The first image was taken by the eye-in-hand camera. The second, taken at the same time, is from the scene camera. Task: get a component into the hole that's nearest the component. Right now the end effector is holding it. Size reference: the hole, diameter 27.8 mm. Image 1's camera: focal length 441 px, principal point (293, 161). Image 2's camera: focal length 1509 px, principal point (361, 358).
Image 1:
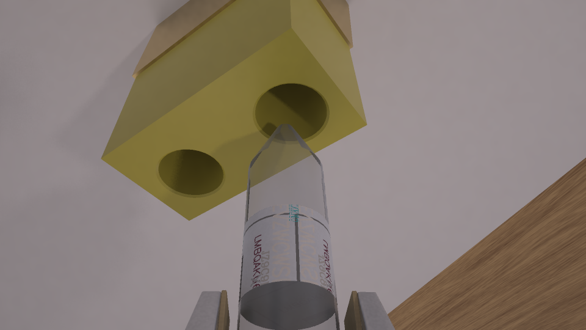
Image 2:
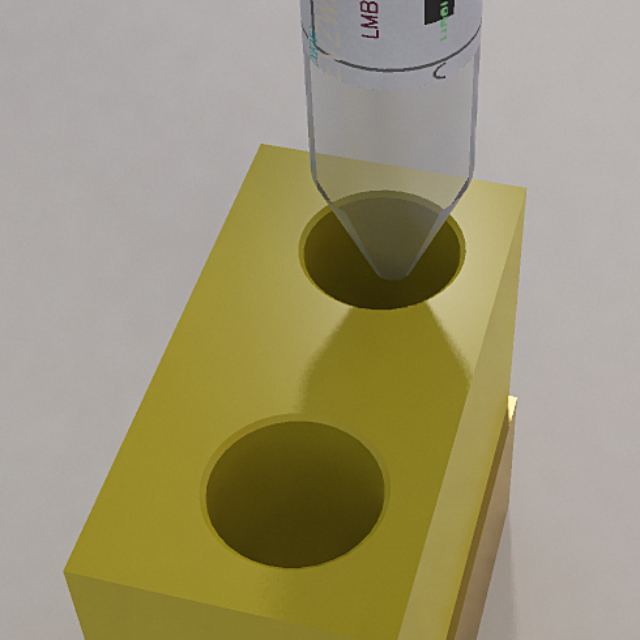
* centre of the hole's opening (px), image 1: (291, 115)
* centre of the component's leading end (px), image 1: (285, 130)
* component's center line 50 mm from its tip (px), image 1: (286, 233)
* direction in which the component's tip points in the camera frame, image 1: [-0.02, -0.69, 0.73]
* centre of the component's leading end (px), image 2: (393, 266)
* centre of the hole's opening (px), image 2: (381, 248)
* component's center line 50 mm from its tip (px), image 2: (391, 31)
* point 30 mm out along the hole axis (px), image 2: (380, 117)
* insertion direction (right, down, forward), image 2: [0.02, 0.65, 0.76]
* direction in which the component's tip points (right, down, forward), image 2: [0.02, 0.65, 0.76]
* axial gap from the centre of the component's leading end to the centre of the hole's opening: 0.0017 m
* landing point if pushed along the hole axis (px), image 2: (393, 273)
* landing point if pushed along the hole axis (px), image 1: (285, 127)
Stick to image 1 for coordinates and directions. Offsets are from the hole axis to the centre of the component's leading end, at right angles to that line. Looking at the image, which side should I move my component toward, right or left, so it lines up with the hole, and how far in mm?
Right, 2.5 mm
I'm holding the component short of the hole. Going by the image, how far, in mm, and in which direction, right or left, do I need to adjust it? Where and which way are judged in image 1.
2.5 mm, right
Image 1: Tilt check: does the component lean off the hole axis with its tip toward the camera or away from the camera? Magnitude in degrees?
0 degrees
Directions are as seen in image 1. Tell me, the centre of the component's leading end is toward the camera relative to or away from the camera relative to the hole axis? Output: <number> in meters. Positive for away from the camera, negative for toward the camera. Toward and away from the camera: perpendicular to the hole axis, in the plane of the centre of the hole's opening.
0.0059
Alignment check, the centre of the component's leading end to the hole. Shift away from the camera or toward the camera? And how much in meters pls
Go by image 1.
toward, 0.0059 m
